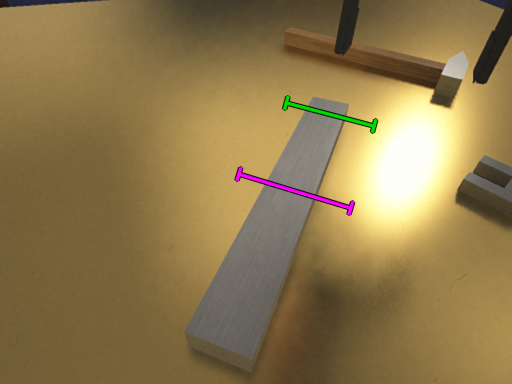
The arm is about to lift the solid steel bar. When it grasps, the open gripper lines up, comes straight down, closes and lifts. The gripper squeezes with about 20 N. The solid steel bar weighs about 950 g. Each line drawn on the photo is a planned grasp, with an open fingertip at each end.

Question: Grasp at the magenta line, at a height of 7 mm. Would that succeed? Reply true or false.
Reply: true
